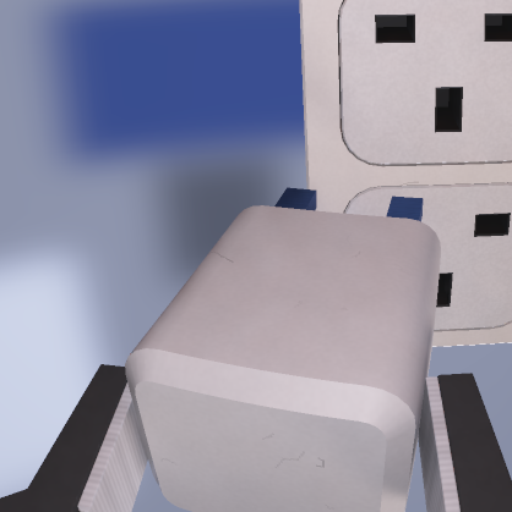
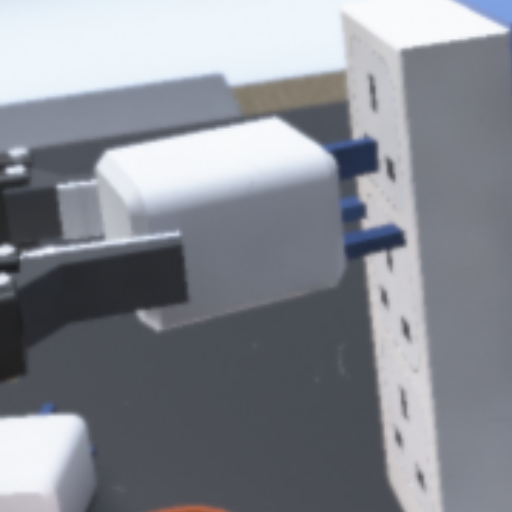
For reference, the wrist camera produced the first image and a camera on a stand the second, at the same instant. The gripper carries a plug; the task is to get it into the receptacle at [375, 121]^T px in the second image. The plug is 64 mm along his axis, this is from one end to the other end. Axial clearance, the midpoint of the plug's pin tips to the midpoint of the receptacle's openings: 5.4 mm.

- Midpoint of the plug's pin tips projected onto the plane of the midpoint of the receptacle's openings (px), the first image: (354, 228)
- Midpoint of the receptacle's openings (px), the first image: (441, 263)
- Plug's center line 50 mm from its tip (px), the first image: (289, 404)
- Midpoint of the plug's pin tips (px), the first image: (354, 240)
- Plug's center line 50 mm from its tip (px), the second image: (179, 228)
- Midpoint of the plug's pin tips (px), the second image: (378, 183)
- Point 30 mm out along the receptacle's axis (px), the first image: (459, 345)

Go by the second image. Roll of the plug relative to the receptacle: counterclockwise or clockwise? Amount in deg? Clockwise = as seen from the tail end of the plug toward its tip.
Clockwise, 1 degree

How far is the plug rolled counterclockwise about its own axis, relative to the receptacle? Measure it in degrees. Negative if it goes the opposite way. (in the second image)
-1
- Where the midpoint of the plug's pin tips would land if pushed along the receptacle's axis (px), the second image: (399, 179)
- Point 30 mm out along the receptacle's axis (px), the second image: (260, 140)

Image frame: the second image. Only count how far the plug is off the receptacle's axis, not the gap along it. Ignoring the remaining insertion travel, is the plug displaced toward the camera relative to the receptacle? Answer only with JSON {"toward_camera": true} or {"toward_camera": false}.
{"toward_camera": true}

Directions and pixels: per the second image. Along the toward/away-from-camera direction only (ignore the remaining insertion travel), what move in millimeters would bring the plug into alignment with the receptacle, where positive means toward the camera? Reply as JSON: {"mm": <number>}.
{"mm": -15.9}

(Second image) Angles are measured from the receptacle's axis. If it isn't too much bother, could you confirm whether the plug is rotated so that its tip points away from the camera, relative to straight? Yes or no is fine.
Yes

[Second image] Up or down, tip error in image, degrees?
Up 2°

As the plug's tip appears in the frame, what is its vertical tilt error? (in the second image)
Tip tilted up
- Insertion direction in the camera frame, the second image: [0.97, -0.16, 0.19]
